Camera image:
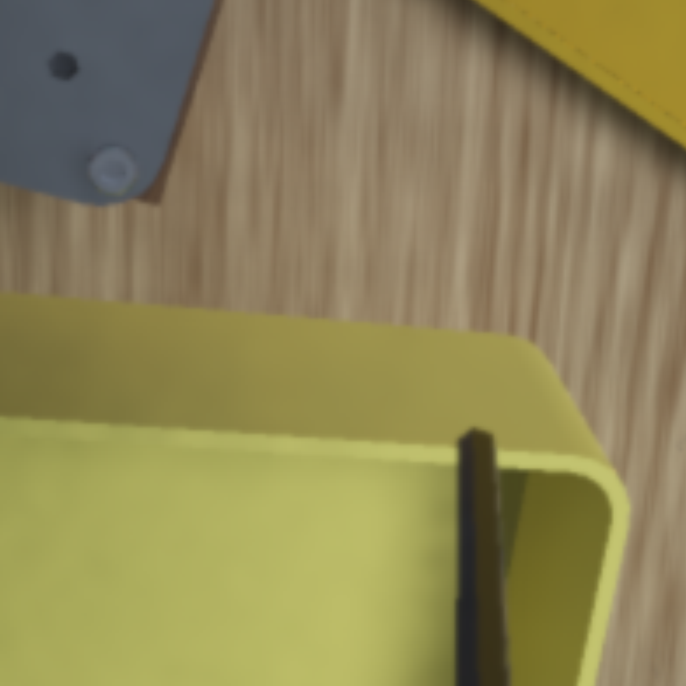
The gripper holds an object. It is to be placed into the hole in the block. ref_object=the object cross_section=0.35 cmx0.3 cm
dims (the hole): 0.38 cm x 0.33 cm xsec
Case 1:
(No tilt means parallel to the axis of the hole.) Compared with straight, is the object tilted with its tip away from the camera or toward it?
It's tilted with its tip away from the camera.
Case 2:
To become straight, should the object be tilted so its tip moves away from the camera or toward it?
It should be tilted so its tip moves toward the camera.
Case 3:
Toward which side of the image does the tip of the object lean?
Right
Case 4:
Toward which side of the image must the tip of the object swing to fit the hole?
Left
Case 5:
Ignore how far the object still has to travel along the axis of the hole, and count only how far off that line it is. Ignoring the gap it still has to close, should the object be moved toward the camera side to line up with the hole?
Yes
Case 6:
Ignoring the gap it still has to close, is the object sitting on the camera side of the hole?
No
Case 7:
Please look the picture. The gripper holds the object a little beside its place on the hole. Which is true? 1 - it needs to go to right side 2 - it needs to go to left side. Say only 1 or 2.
2
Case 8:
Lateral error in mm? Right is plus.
33 mm
